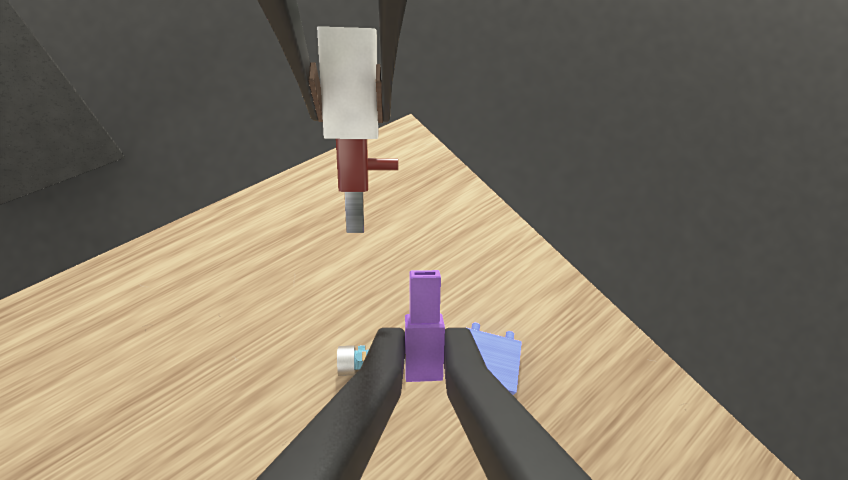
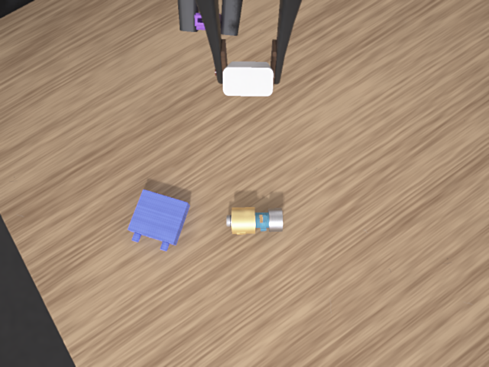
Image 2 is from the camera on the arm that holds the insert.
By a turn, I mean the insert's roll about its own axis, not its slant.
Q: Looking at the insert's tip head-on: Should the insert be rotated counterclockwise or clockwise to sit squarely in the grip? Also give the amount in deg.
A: 0 degrees
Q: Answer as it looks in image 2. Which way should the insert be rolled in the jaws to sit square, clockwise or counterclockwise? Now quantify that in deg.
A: 0 degrees
